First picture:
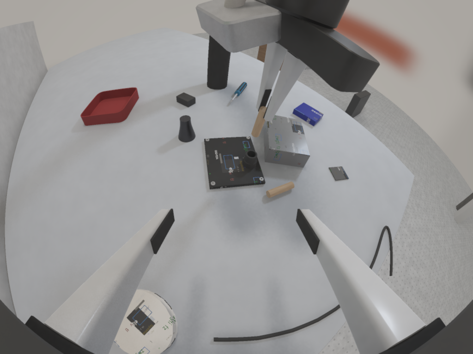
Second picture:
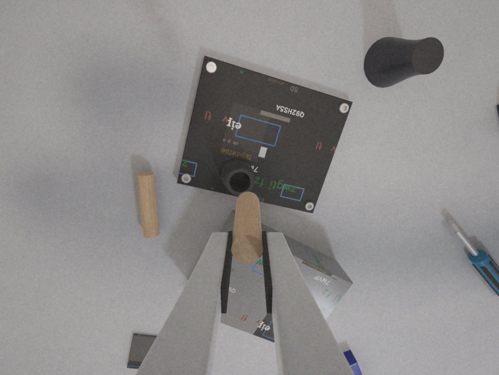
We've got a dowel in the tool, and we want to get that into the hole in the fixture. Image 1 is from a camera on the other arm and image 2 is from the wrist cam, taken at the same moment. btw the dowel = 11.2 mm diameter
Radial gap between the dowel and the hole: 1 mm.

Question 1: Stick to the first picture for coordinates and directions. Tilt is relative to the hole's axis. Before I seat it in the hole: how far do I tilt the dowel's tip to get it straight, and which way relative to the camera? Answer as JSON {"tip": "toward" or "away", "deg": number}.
{"tip": "toward", "deg": 5.3}
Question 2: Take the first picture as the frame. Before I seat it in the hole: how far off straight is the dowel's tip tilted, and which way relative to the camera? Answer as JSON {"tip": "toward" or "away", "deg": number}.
{"tip": "away", "deg": 5.3}
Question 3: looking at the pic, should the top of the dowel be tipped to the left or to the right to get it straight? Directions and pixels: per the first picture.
left
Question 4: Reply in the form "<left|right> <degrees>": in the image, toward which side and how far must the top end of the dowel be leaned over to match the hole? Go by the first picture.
left 5.0
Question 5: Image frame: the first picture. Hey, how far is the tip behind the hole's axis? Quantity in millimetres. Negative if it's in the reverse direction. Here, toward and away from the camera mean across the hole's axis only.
-1
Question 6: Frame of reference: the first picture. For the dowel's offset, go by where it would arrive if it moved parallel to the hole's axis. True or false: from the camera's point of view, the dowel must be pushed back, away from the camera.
True
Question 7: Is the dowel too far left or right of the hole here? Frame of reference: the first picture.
left
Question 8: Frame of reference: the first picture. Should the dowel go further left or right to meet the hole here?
right
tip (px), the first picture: [255, 134]
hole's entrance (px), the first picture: [251, 153]
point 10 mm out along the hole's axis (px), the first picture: [252, 149]
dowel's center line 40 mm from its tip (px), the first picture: [263, 112]
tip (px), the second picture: [247, 202]
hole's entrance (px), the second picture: [240, 182]
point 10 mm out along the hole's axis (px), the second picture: [241, 187]
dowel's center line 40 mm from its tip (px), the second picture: [247, 242]
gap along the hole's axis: 41 mm
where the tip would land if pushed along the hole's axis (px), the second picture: [240, 179]
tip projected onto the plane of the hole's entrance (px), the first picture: [250, 154]
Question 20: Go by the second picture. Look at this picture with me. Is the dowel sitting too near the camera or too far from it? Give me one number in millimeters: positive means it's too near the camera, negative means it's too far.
+2 mm
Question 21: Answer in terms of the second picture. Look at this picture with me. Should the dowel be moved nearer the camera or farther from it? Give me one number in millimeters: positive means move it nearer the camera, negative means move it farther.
-2 mm
